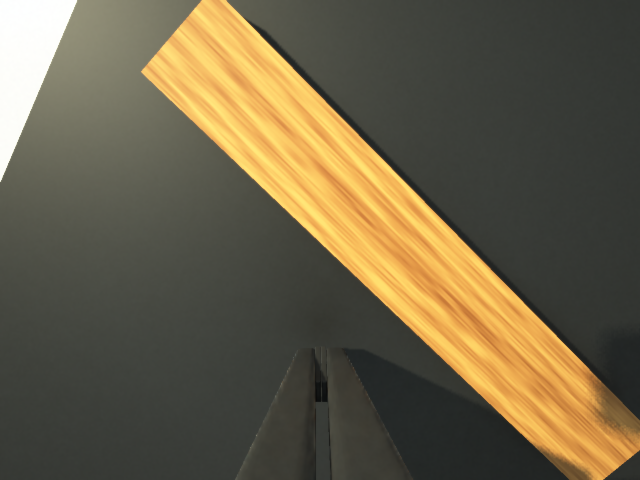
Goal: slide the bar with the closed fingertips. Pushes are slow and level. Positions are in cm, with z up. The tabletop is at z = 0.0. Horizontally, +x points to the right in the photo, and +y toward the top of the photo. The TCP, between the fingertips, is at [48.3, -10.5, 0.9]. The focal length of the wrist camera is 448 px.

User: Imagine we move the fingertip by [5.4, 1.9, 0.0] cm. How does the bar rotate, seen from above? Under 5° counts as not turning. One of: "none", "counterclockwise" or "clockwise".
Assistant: counterclockwise
